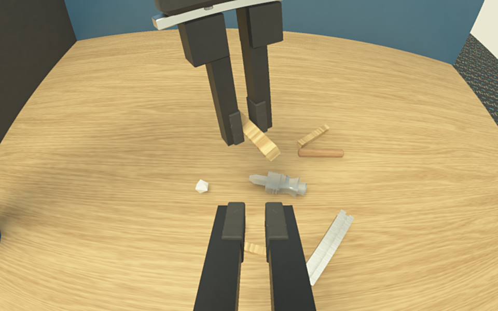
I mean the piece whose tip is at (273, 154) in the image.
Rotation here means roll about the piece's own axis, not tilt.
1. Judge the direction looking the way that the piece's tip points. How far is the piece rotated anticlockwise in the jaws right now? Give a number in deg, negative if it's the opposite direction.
-22
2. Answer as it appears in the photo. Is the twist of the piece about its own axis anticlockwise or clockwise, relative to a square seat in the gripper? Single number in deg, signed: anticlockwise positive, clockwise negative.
22
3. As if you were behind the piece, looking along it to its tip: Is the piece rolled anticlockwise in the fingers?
no
